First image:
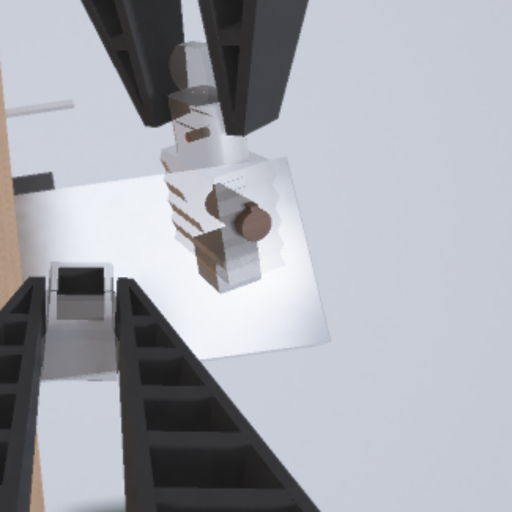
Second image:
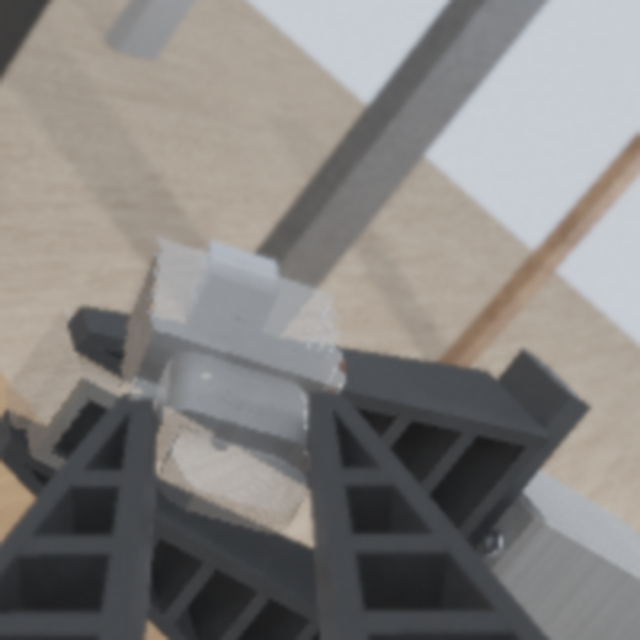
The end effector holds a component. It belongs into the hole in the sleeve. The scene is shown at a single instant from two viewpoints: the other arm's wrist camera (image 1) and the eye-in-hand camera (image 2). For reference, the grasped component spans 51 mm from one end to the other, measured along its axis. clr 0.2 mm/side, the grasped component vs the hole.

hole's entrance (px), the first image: (81, 280)
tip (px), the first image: (229, 278)
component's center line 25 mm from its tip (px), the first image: (214, 173)
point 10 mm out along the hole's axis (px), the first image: (81, 243)
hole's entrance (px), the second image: (97, 439)
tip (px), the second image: (231, 277)
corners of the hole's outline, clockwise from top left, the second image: (88, 398), (144, 427), (106, 479), (49, 452)
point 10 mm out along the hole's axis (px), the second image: (108, 475)
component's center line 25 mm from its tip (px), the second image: (231, 375)
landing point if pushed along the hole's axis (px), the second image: (227, 272)
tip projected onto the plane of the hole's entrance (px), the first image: (228, 285)
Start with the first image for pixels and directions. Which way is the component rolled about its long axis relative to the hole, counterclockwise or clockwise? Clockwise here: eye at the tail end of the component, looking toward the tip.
counterclockwise
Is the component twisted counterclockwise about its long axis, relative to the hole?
yes
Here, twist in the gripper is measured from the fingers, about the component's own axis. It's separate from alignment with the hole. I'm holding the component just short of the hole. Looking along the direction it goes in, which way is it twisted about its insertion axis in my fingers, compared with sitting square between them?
Clockwise
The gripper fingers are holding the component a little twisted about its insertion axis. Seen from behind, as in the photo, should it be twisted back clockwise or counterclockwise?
Counterclockwise
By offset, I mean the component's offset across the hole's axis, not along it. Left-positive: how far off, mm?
-32.5 mm
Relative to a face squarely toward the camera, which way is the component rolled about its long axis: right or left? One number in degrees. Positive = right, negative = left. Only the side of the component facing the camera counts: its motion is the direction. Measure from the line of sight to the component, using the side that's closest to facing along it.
24
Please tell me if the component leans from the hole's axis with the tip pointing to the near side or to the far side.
near side
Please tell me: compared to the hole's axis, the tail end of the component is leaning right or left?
left
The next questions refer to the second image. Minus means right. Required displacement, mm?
27.9 mm
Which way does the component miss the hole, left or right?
right
